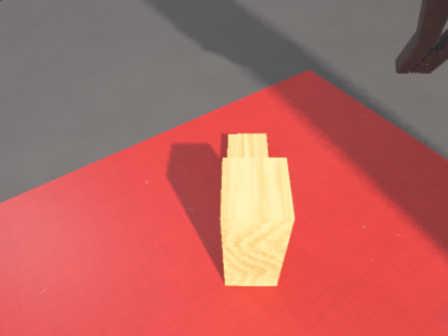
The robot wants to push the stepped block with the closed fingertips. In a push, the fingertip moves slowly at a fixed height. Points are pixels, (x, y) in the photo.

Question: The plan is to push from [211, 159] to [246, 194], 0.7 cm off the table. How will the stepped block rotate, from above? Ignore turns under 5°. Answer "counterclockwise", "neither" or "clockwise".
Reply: clockwise
